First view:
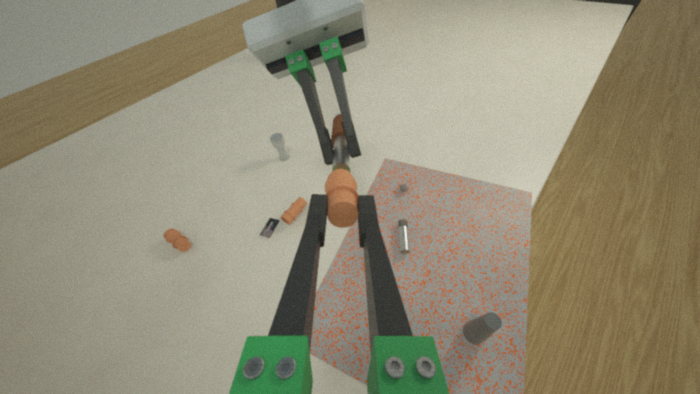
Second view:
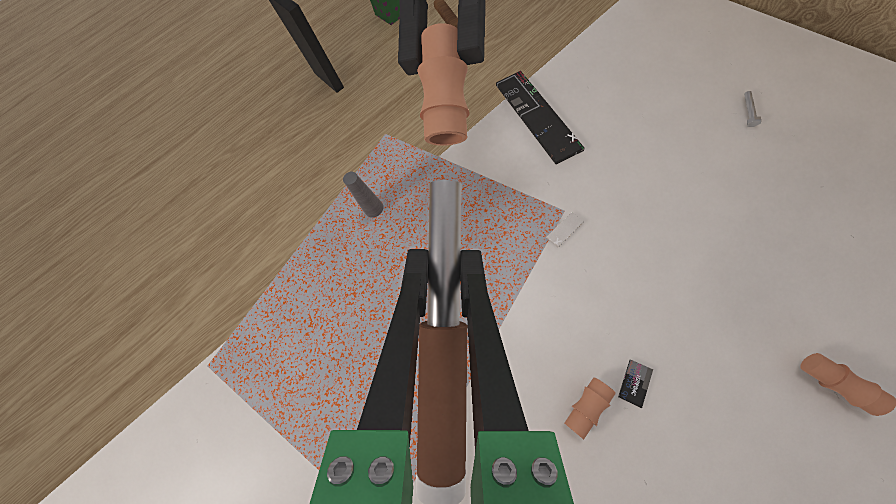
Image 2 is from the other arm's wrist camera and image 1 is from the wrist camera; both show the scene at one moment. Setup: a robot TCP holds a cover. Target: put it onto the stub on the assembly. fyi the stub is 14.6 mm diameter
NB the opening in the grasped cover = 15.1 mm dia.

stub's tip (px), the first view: [341, 171]
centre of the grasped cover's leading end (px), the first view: [340, 181]
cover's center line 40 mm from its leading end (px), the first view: [342, 210]
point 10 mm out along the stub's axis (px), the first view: [341, 177]
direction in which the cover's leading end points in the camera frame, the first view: [-0.07, -0.48, 0.88]
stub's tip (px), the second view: [445, 184]
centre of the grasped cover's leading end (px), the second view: [445, 139]
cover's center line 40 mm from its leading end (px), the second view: [441, 48]
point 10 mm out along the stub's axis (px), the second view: [445, 162]
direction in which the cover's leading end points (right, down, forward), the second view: [0.05, 1.00, 0.04]
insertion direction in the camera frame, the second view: [-0.01, 1.00, -0.03]
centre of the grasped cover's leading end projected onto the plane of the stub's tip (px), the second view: [445, 182]
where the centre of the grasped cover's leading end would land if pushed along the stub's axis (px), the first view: [340, 168]
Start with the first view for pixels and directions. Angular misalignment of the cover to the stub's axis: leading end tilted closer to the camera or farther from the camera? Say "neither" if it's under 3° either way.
farther
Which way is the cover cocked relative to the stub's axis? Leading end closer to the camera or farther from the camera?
farther
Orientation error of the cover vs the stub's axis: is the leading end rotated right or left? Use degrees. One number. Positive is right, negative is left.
-2
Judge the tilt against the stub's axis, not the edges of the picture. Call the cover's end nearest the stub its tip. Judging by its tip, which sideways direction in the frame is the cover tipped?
Left
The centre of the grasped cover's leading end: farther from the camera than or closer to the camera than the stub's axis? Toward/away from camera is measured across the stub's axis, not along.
closer
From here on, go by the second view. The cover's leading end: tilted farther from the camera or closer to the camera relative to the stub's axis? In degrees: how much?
farther, 4°
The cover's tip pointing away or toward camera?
away
